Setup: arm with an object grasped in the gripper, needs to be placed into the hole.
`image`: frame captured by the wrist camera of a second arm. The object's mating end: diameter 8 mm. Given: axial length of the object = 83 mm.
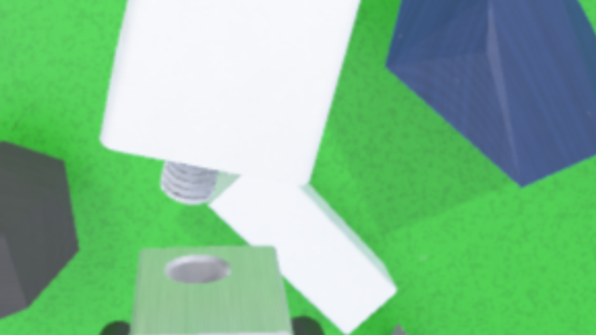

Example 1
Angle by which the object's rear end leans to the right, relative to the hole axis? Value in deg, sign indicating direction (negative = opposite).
13.7
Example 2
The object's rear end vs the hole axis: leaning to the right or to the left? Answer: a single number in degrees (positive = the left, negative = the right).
-13.7
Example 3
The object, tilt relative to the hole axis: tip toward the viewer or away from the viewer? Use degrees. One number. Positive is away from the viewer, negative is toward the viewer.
16.2
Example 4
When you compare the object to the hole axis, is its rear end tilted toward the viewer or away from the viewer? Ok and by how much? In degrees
toward, 16.2°
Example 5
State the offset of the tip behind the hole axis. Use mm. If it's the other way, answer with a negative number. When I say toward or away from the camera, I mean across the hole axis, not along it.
-3.9
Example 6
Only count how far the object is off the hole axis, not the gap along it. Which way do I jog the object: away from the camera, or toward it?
away
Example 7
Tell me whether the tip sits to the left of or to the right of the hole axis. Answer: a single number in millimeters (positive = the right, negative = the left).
-1.2
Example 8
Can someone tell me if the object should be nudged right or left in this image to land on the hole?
It should be nudged right.
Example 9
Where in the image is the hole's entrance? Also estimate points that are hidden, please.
[197, 268]
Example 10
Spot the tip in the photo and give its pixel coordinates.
[186, 188]
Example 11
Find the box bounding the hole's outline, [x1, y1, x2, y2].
[168, 256, 227, 281]
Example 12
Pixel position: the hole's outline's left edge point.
[168, 269]
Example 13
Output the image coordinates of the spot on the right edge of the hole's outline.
[227, 267]
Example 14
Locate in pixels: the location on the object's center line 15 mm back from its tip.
[209, 100]
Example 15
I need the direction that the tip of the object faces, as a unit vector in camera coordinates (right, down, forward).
[-0.20, 0.88, 0.43]
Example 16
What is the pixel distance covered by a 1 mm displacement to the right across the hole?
6.7
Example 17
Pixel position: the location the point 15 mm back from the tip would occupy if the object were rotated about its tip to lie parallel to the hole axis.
[182, 86]
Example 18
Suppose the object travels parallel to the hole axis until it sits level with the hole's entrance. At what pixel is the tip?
[190, 280]
